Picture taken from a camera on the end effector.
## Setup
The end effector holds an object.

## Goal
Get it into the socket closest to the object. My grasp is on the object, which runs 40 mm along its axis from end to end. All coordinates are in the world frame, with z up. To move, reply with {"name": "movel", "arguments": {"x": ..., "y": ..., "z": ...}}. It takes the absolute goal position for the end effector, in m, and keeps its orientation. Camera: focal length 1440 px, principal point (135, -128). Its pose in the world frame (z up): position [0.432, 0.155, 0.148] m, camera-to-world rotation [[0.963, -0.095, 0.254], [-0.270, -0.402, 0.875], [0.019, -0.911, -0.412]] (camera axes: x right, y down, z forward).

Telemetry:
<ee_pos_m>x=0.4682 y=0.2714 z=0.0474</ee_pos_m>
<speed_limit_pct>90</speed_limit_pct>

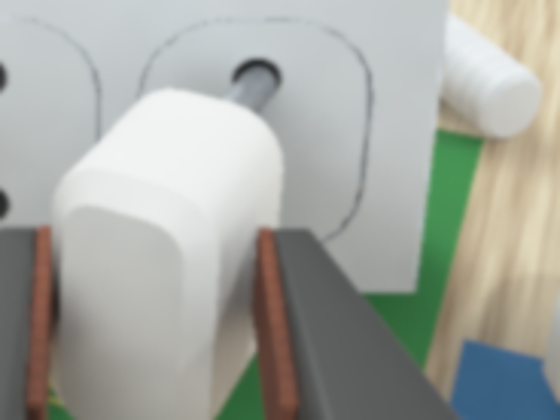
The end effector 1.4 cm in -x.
{"name": "movel", "arguments": {"x": 0.4542, "y": 0.2714, "z": 0.0474}}

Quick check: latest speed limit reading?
90%

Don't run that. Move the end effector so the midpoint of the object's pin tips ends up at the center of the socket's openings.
{"name": "movel", "arguments": {"x": 0.4685, "y": 0.2731, "z": 0.0471}}
